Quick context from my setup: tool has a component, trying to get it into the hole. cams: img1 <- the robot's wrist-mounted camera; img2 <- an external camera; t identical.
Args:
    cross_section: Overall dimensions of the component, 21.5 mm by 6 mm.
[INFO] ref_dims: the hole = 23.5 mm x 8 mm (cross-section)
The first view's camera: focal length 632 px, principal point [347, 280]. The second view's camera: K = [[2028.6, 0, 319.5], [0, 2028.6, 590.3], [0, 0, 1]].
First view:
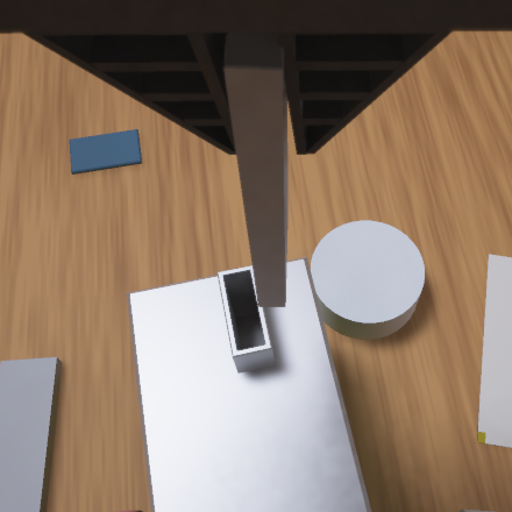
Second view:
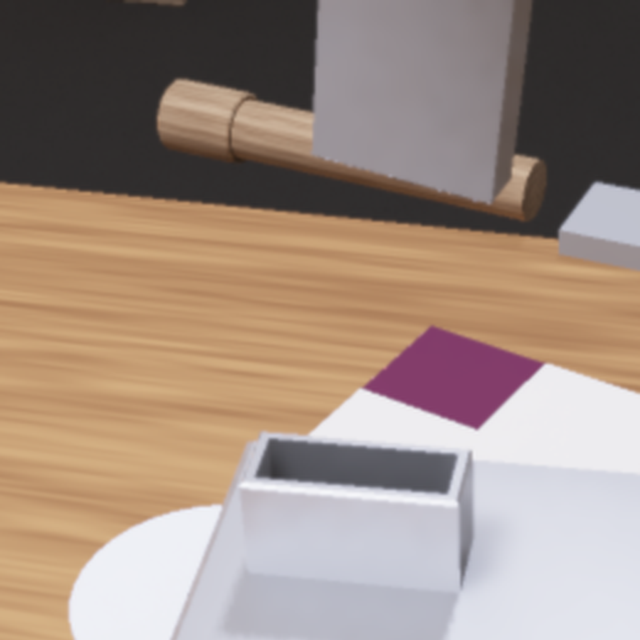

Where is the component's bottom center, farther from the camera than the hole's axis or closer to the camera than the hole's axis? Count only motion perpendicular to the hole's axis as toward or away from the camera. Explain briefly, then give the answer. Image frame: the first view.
The first view: bottom at [273, 262], hole at [243, 309]
The second view: bottom at [410, 168], hole at [356, 465]
Let g be the gap along the axis, d the offset away from the first view's camera, and s the offset to the right in the first view
s ≈ 9.4 mm
In the first view it looks 8.6 mm out along the axis: 0.41 g + 0.91 d - 0.06 s = 8.6
In the second view it looks 32.5 mm out along the axis: 0.79 g + 0.15 d + 0.59 s = 32.5
Solving: g = 35.2 mm, d = -5.8 mm
Answer: closer
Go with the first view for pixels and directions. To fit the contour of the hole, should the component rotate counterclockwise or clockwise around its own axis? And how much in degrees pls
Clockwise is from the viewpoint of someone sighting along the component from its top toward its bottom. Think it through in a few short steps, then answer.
Across its bottom, its midline runs from [260, 261] to [286, 262]
Matched to the hole, that would run from [260, 264] to [286, 259]
So it's rolled about 13° clockwise
Answer: counterclockwise, 13°
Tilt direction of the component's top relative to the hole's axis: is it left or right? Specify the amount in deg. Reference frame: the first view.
right, 1°
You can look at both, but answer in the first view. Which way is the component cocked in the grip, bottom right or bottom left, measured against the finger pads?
left
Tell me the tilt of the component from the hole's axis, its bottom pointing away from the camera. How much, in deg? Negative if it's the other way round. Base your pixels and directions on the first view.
6
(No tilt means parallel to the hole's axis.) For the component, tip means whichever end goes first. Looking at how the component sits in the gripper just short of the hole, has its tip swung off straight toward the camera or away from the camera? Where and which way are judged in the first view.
Its tip has swung 6° away from the camera.
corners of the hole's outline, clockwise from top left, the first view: [222, 275], [250, 269], [266, 344], [236, 351]
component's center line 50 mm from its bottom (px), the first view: [266, 136]
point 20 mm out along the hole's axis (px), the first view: [235, 277]
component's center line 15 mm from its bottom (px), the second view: [421, 43]
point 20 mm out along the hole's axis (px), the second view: [348, 325]
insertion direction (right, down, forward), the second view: [0.06, 0.75, 0.66]
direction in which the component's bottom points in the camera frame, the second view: [-0.04, 0.75, 0.66]
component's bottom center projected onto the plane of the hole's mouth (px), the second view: [418, 423]
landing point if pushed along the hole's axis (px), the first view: [281, 321]
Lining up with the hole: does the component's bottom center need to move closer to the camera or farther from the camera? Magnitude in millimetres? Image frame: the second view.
closer, 7.9 mm
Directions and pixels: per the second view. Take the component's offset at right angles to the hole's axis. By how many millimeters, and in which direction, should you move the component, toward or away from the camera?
7.9 mm toward the camera
